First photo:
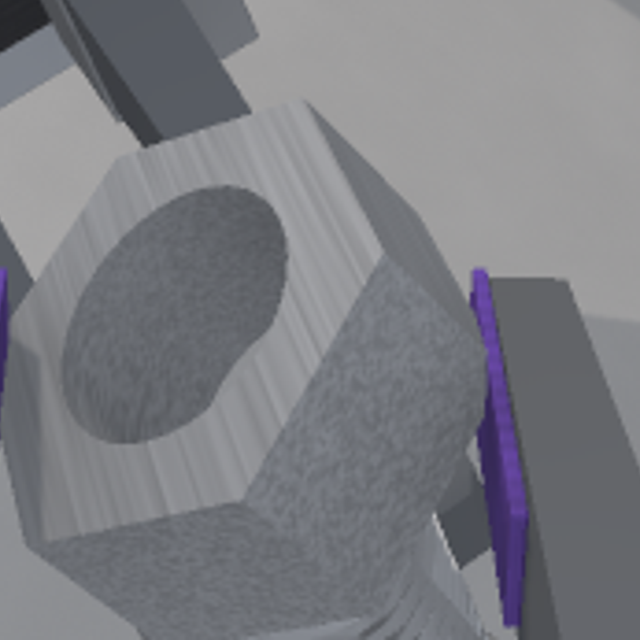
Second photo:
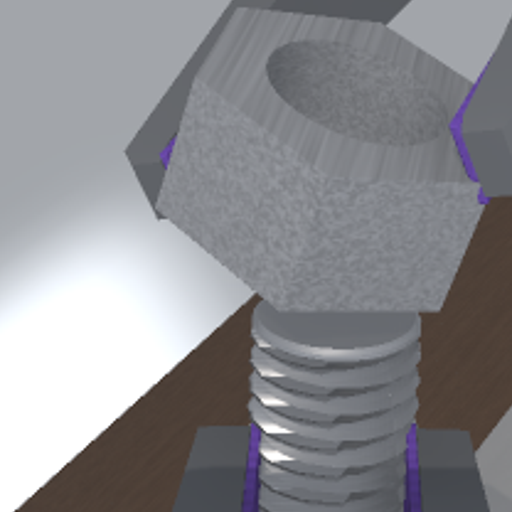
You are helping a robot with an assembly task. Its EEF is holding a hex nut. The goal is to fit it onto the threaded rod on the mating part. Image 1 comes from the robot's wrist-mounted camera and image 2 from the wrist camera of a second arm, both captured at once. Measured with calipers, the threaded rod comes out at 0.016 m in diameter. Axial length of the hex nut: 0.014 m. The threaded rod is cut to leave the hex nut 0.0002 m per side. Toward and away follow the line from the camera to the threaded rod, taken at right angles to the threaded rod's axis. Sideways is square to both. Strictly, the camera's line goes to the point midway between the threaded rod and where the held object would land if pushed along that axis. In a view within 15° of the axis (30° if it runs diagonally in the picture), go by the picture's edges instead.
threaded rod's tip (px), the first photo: (301, 514)
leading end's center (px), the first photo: (302, 423)
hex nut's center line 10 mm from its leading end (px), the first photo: (208, 340)
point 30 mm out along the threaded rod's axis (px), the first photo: (167, 252)
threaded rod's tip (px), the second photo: (336, 312)
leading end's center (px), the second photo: (312, 216)
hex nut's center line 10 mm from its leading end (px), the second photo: (345, 124)
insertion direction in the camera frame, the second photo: [-0.04, 0.98, 0.20]
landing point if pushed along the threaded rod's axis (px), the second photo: (308, 310)
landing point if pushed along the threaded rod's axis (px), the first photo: (337, 494)
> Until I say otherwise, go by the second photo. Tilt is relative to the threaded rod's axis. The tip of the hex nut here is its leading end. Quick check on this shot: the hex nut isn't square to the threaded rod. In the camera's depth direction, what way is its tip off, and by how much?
Away from the camera, 13°
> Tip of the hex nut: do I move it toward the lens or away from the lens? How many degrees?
Toward the lens, 13°
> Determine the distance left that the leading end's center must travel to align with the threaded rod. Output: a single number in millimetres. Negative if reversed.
-3
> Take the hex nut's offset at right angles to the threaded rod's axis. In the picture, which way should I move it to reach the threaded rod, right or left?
right
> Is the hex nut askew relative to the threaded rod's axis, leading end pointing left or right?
left
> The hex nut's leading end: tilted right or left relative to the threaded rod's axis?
left
